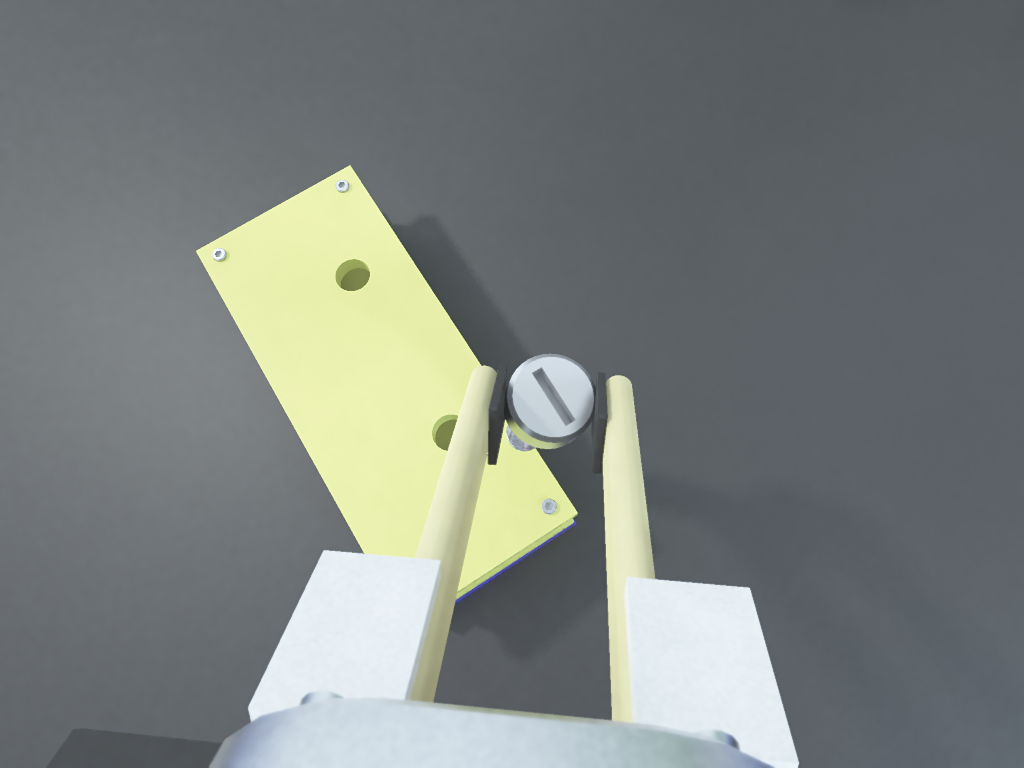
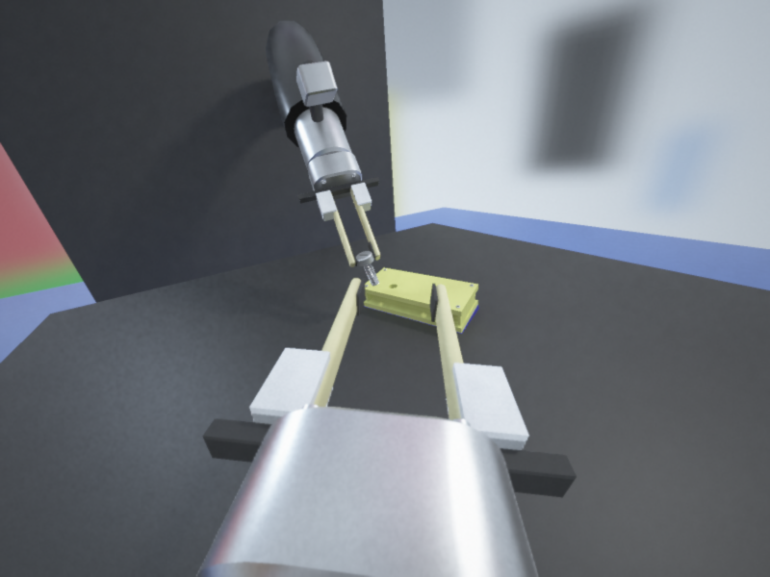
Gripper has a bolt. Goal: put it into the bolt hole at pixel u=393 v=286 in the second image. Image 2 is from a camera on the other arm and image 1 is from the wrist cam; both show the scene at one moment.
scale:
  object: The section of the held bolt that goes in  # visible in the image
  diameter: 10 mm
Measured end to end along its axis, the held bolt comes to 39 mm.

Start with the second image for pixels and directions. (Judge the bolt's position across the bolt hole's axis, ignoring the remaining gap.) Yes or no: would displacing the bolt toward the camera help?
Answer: No

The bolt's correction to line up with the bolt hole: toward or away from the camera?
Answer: Away

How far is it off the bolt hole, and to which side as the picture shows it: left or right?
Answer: 20.1 mm to the left

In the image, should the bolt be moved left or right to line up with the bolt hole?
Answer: Right

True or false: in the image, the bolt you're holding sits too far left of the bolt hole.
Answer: True

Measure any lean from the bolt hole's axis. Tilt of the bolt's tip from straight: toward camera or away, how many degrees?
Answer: Away, 2°

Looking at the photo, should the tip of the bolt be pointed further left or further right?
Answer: It should be pointed further left.
